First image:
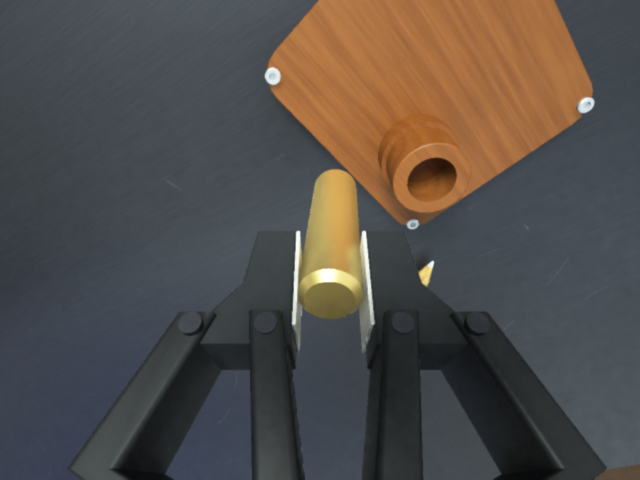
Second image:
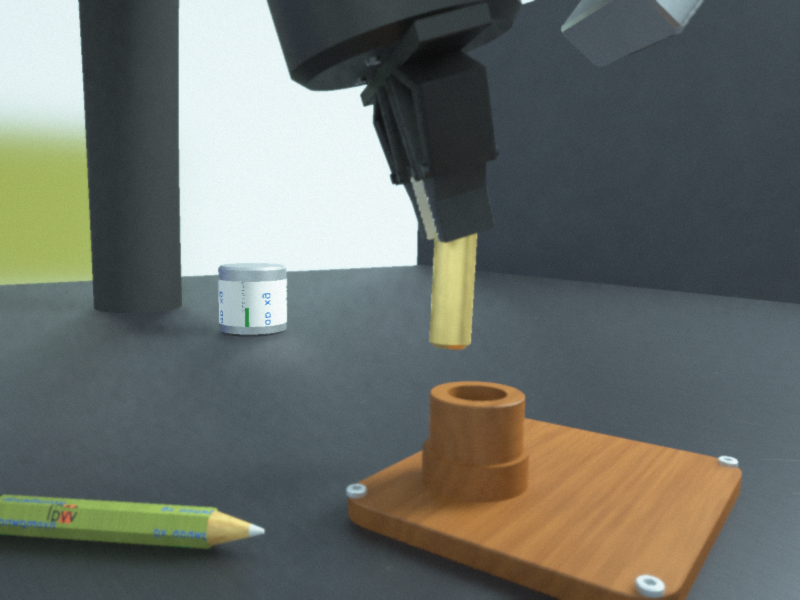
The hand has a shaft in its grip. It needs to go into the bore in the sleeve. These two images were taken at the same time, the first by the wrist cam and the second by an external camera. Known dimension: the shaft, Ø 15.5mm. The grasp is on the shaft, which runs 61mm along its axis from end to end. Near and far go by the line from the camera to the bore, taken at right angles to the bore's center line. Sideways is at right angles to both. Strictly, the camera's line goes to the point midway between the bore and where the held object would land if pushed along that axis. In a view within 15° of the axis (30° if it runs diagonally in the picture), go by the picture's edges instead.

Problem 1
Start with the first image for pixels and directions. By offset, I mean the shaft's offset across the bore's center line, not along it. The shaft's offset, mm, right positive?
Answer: -35.0 mm

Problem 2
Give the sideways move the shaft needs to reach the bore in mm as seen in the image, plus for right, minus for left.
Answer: +35.0 mm

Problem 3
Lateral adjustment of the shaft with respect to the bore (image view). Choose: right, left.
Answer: Right

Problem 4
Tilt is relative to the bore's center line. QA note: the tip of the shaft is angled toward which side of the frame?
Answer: Right

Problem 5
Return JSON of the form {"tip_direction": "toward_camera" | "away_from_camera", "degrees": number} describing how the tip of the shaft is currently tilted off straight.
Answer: {"tip_direction": "away_from_camera", "degrees": 3.8}

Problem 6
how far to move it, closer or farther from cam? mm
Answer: farther, 15.3 mm

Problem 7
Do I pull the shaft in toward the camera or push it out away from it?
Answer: Push it out away from the camera, 15.3 mm.
